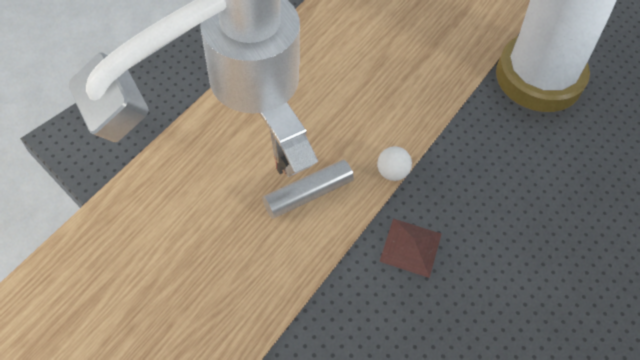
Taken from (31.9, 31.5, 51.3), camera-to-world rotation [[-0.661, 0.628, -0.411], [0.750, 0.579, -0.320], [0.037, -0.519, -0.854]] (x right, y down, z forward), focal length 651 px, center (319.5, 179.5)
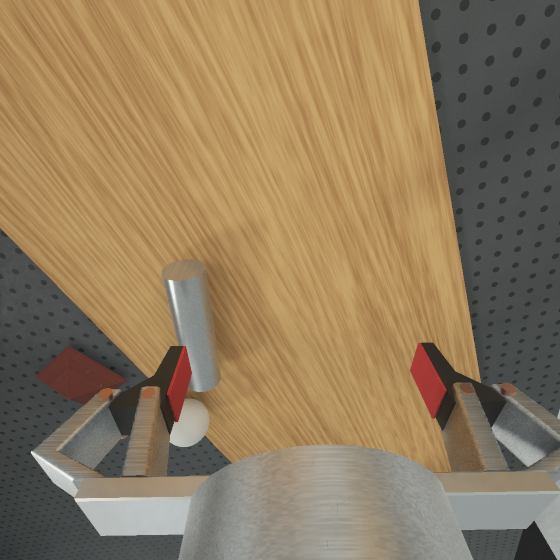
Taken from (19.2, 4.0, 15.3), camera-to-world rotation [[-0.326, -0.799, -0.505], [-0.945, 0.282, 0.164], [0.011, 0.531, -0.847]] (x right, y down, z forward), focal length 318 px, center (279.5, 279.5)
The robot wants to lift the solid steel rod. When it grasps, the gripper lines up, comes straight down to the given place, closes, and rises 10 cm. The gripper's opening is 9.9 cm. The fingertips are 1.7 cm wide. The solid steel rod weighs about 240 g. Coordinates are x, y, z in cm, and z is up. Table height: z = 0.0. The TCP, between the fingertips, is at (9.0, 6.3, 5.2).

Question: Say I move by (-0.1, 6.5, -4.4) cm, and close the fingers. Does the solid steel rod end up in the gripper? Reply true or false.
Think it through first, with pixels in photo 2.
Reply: Open fingertips: (108, 331) and (275, 329)
Their height above the table: 0.8 cm
Way in: clear.
The fingers overlap it by 1.4 cm from their tips.
Width at the pads: 2.1 cm
Once gripped, the pads press on it head-on.
Weight: about 240 g
Center of mass: (195, 330), 0.3 cm horizontally from the middle of where it's gripped
The pads can hold that.
Answer: true
